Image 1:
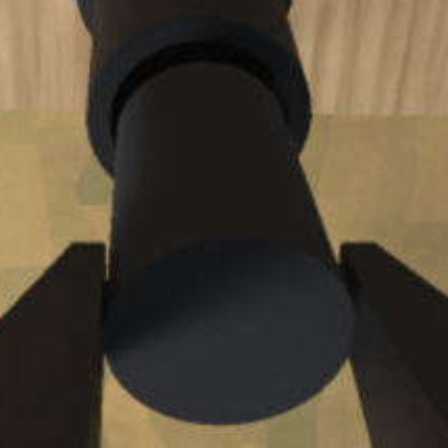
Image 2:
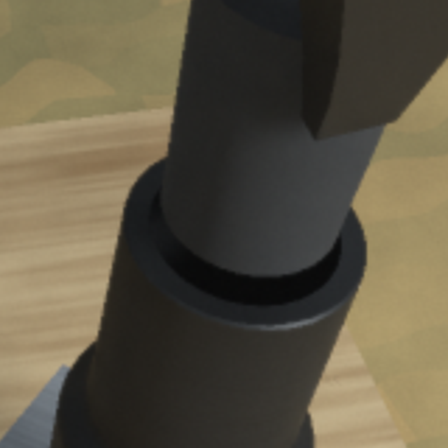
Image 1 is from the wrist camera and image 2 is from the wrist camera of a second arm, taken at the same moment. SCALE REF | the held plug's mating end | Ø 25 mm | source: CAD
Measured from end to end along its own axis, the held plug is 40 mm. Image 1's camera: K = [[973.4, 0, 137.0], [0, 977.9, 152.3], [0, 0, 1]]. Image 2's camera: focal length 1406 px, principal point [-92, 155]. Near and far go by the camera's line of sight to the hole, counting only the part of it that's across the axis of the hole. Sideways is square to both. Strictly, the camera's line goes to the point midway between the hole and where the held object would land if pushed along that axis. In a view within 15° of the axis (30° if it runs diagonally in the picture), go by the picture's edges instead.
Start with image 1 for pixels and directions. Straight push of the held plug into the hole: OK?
Yes. It's lined up and straight, so push it straight in.
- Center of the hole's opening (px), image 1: [198, 121]
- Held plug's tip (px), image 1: [200, 136]
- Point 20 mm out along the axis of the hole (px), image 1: [207, 204]
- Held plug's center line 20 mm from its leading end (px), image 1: [212, 223]
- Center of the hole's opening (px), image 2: [244, 229]
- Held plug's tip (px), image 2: [249, 207]
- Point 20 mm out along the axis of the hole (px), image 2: [276, 125]
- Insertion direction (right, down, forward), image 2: [-0.02, 0.68, 0.73]
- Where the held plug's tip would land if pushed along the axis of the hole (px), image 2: [242, 229]
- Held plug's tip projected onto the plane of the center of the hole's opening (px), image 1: [198, 119]
